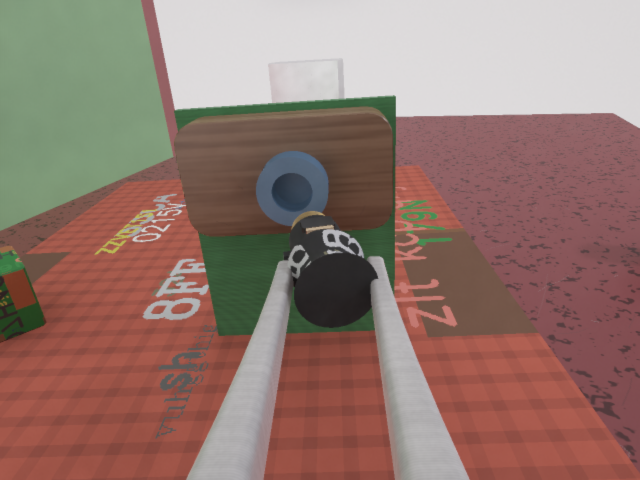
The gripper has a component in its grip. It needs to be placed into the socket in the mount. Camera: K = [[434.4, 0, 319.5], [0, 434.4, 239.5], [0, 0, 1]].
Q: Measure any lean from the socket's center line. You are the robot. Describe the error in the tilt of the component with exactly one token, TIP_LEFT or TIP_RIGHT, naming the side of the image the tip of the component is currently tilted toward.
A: TIP_LEFT

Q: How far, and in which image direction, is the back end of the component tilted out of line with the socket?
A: 12° to the right

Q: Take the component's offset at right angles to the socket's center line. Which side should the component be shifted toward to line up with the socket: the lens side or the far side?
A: the lens side

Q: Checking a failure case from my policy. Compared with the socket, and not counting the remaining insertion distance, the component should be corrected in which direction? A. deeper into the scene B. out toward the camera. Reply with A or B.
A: B

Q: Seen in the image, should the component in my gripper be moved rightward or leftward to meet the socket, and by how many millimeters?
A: Leftward, 8.4 mm

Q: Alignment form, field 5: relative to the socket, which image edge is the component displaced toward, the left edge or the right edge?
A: Right edge
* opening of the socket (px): [292, 192]
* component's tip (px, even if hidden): [310, 228]
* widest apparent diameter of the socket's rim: 41 px
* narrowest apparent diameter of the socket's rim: 39 px
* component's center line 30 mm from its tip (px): [329, 272]
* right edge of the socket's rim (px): [312, 196]
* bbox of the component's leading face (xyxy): [292, 211, 329, 245]
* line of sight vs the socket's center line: 19°
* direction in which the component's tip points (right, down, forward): [-0.18, -0.41, 0.89]
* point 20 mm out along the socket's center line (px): [286, 214]
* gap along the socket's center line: 9.0 mm
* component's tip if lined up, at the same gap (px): [289, 201]
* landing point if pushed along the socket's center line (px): [312, 218]
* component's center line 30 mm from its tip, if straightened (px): [305, 273]
